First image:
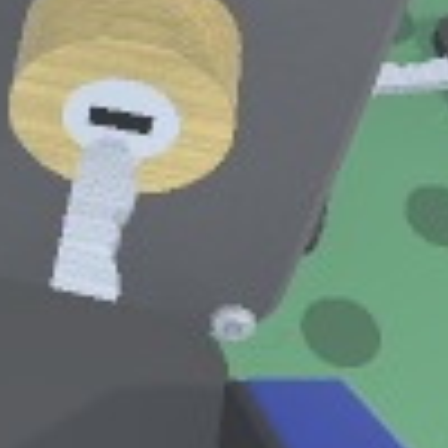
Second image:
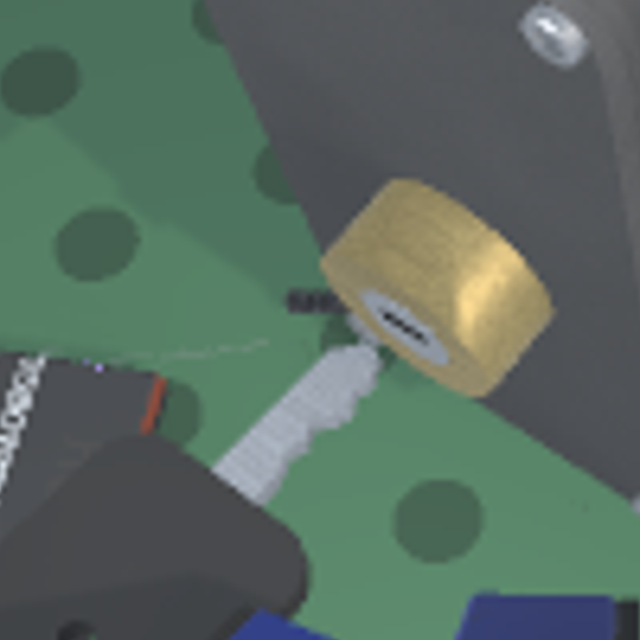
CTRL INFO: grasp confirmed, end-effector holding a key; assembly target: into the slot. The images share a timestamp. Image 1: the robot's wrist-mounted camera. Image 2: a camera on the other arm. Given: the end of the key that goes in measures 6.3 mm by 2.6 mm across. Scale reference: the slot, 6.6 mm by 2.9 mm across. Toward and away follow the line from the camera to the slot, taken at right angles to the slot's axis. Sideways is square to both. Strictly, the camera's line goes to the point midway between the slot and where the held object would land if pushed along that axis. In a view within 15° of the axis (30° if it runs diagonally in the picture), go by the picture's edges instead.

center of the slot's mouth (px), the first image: (120, 120)
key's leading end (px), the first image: (112, 147)
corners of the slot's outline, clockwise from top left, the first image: (91, 104), (154, 117), (149, 135), (87, 123)
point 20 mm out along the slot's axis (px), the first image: (96, 274)
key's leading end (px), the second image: (372, 353)
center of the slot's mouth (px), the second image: (405, 327)
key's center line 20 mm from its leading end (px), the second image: (246, 480)
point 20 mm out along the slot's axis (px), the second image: (290, 464)
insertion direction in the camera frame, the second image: [0.57, -0.77, 0.29]
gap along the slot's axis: 4.8 mm
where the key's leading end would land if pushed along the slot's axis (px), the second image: (400, 320)
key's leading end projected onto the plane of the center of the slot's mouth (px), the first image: (118, 111)
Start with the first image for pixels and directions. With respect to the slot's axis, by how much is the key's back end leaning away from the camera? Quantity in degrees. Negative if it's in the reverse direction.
-6
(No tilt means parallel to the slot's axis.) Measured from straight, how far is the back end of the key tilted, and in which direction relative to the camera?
6°, toward the camera
